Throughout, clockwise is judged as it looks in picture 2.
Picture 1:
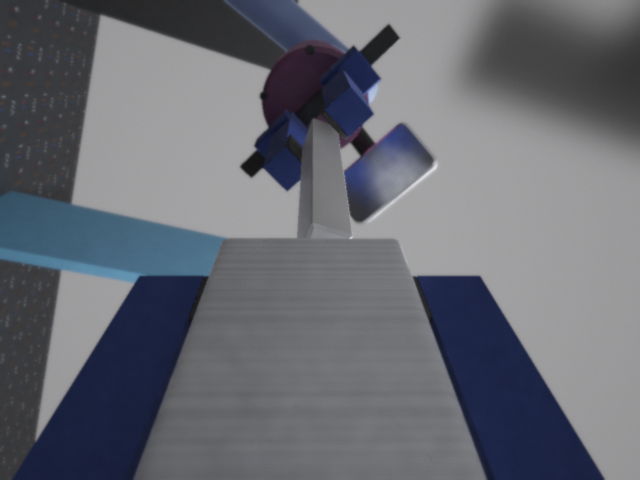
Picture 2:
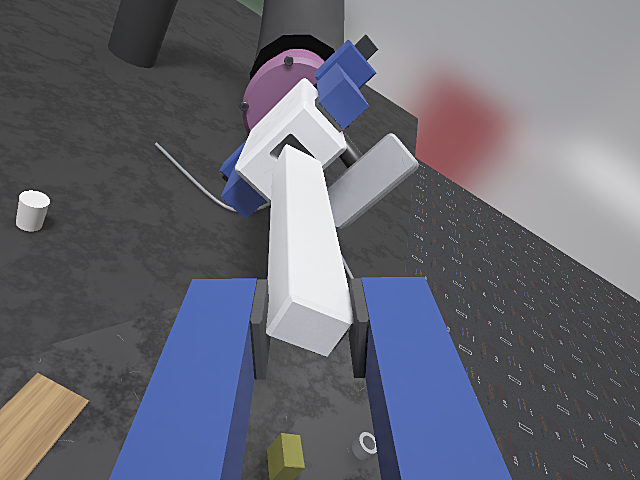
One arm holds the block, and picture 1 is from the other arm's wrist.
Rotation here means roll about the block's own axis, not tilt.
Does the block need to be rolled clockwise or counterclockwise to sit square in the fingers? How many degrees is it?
counterclockwise, 29°
